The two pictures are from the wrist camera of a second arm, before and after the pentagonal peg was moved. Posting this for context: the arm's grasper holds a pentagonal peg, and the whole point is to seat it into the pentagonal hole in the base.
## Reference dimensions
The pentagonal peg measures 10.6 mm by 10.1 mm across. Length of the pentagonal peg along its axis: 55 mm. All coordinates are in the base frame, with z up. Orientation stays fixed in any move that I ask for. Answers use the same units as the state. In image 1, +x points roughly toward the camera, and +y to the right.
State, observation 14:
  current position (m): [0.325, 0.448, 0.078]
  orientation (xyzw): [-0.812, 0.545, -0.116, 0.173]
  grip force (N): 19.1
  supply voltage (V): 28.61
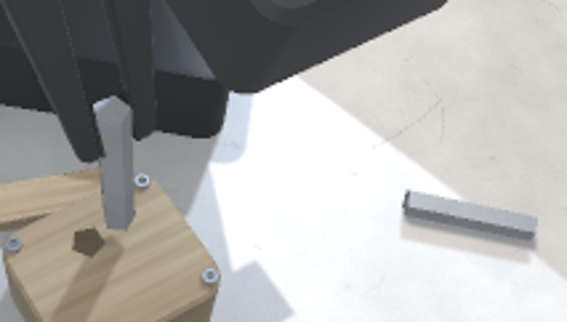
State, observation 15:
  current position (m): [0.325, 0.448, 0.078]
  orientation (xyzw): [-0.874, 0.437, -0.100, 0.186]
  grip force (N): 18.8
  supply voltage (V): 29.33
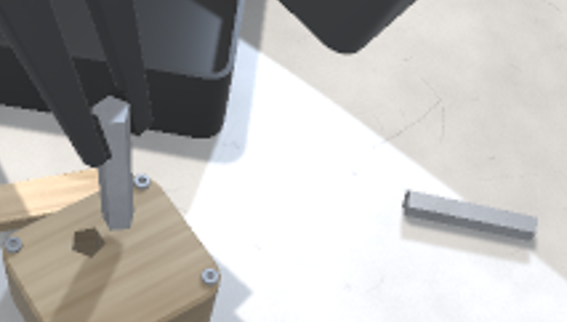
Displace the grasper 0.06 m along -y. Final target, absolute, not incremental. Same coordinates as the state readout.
[0.325, 0.388, 0.078]
